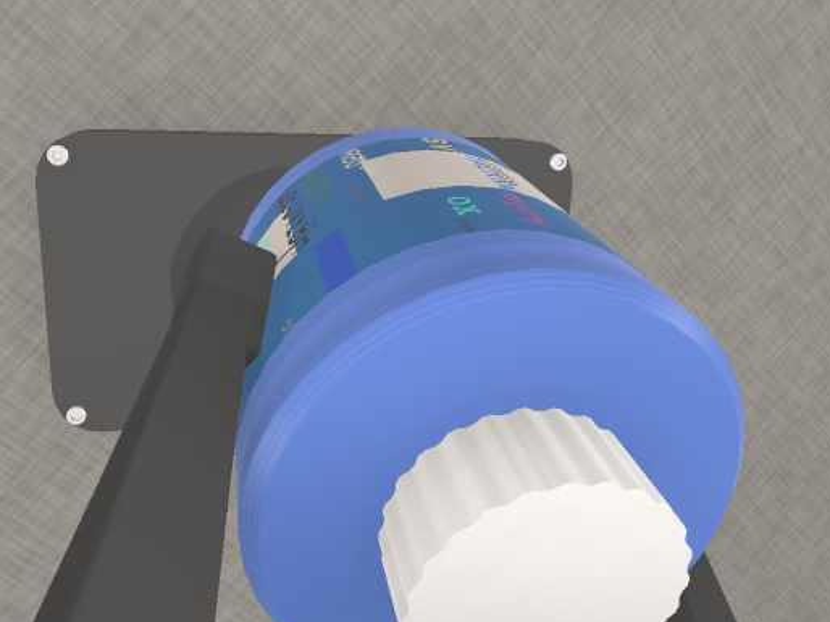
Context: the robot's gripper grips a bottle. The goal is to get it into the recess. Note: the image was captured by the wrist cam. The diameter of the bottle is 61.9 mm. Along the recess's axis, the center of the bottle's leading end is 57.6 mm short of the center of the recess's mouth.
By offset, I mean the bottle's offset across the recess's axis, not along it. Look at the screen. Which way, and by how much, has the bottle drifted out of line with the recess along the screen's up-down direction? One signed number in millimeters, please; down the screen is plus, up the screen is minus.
-15 mm
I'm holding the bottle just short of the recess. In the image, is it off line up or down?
up
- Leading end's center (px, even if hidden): [392, 283]
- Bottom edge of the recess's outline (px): [297, 400]
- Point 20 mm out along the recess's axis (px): [306, 308]
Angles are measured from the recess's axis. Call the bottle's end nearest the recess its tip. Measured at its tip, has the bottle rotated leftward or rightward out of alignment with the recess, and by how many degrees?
Rightward, 4°
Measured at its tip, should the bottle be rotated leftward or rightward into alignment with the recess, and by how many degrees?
Leftward, 4°
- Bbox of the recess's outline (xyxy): [170, 167, 408, 400]
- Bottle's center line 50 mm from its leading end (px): [471, 442]
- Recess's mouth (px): [294, 288]
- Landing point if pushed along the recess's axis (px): [332, 232]
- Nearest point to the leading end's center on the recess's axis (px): [339, 360]
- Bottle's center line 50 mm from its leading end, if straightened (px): [500, 375]
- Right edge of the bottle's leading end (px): [533, 278]
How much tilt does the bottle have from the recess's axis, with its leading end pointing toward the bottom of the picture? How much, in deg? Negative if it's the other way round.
-11
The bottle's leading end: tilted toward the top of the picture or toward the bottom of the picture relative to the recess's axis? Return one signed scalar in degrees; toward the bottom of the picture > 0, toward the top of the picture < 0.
-11
